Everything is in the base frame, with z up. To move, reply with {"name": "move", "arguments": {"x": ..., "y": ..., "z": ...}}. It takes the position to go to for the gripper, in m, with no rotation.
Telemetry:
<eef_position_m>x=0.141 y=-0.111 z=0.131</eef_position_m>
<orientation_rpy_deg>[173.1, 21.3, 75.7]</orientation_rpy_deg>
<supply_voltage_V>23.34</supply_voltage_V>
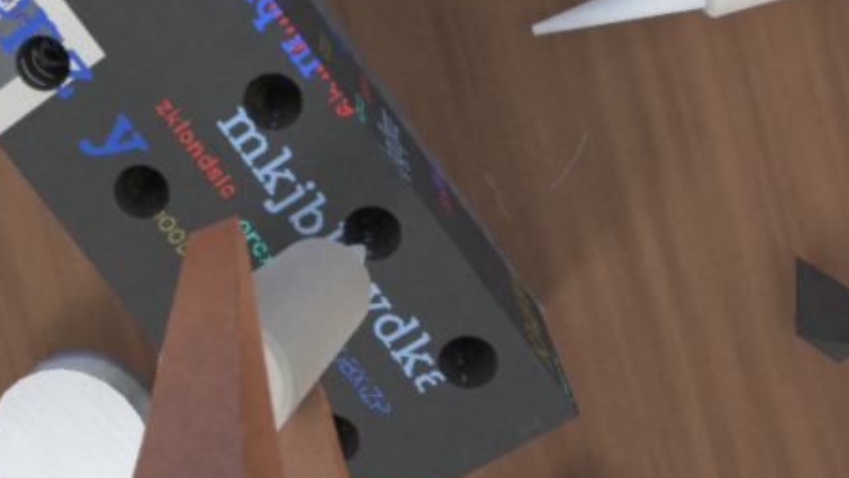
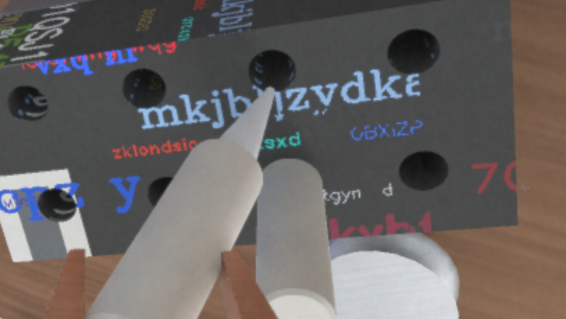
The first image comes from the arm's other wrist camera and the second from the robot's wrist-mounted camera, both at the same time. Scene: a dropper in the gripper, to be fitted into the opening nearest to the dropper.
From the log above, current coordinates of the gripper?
x=0.141 y=-0.111 z=0.131

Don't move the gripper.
{"name": "move", "arguments": {"x": 0.141, "y": -0.111, "z": 0.131}}
